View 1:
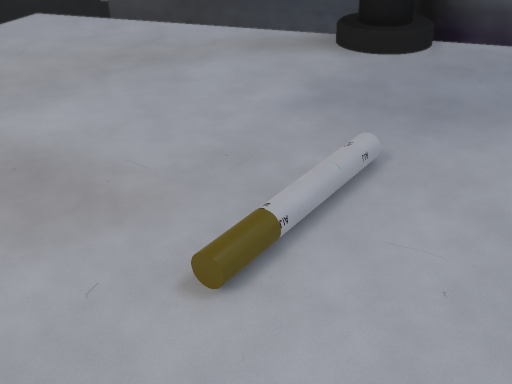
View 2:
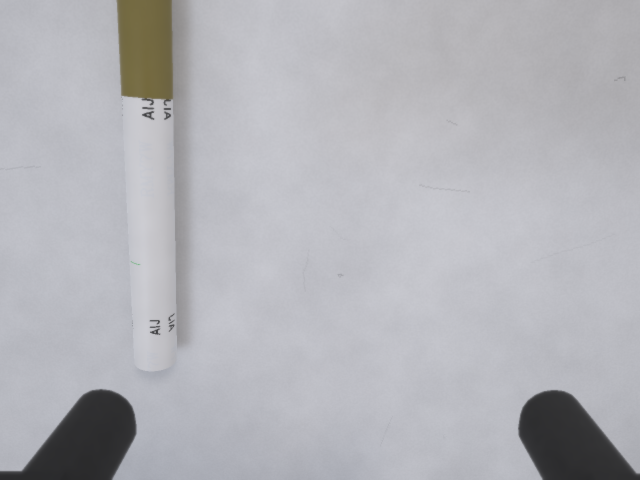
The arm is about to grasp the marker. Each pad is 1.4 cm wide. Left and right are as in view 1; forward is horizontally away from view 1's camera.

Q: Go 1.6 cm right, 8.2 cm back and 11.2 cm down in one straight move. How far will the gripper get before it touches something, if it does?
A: About 11.9 cm
